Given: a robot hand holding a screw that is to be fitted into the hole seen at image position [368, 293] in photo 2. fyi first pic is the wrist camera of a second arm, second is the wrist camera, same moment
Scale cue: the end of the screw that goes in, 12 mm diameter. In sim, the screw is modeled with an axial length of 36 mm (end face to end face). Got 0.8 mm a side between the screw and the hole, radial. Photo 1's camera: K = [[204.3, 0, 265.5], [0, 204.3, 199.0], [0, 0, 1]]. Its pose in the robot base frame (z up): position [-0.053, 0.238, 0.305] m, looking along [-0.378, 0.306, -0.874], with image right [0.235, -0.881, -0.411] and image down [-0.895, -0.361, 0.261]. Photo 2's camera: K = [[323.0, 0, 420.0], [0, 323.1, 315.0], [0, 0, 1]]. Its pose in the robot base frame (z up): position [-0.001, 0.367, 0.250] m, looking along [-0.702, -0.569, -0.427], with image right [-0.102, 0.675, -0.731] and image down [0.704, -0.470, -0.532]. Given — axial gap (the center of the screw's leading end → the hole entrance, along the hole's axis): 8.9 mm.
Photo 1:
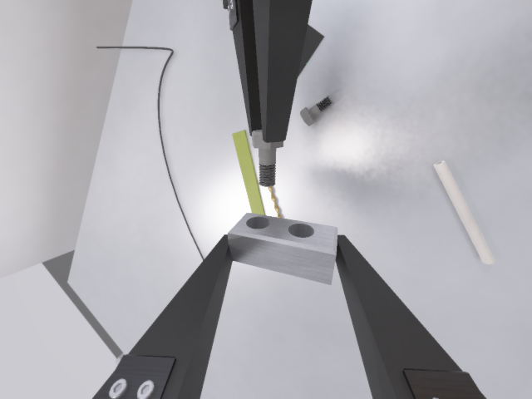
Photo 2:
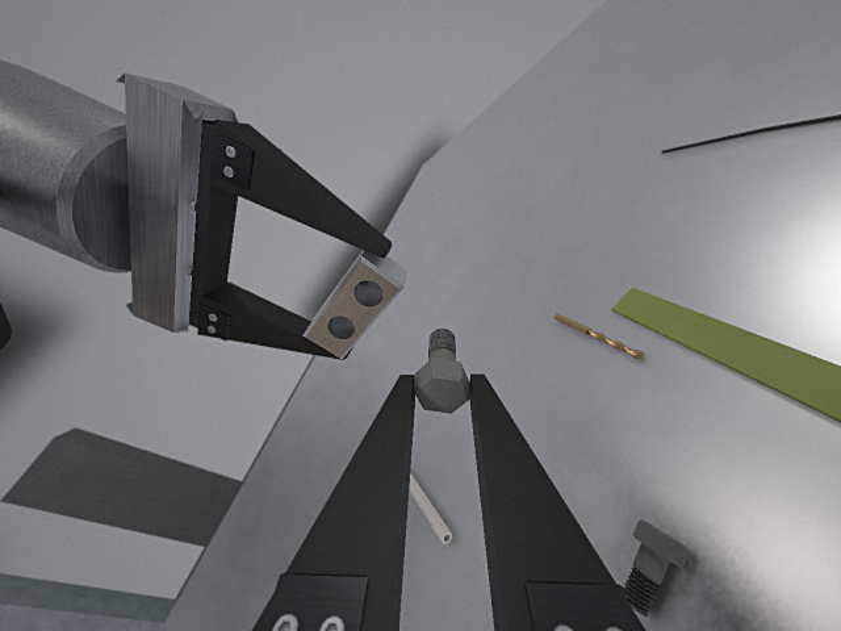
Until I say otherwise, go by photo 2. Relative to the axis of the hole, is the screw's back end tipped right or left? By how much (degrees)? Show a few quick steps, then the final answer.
Leading end at (442, 338)
30 mm back along its center line: (442, 384)
If it were straight, that would be at (442, 384)
The difference has a component of 0.7 px left
At about 2.64 px/mm, that's 0.7 / 2.64 = 0.3 mm
Its back end leans asin(0.3 / 30) = 1° that way, so its leading end points right
=> 1° left

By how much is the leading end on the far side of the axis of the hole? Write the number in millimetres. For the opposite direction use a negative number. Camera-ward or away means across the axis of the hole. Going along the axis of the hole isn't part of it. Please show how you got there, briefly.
Photo 2: leading end at (442, 338), hole at (368, 293)
Photo 1: leading end at (267, 184), hole at (258, 222)
Let g be the gap along the axis, d the offset away from photo 2's camera, and s the offset to the right in photo 2
s ≈ 36.5 mm
In photo 2 it looks 6.0 mm out along the axis: 0.49 g + 0.84 d - 0.21 s = 6.0
In photo 1 it looks 26.8 mm out along the axis: 0.86 g + 0.05 d + 0.51 s = 26.8
Solving: g = 8.9 mm, d = 11.1 mm
=> 11.1

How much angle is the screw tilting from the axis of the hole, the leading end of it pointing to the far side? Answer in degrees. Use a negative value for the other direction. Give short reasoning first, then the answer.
If it were straight, the screw would be seen about 35° from end-on
It's seen about 35° from end-on
Its back end leans 35 - 35 = 0°
=> 0
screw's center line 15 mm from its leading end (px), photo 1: (267, 163)
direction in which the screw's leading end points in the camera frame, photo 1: [0.00, 0.91, 0.42]
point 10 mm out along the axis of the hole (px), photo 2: (364, 304)
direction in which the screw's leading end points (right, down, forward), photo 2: [0.06, -0.52, 0.85]
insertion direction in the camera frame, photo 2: [0.05, -0.51, 0.86]
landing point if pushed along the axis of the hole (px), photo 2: (442, 327)
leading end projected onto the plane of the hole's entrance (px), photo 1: (267, 195)

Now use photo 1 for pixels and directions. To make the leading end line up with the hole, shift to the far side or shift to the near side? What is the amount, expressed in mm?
37.7 mm to the near side

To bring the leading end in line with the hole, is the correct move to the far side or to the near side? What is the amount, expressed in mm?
37.7 mm to the near side

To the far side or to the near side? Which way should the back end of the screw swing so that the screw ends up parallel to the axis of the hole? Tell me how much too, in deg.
0°
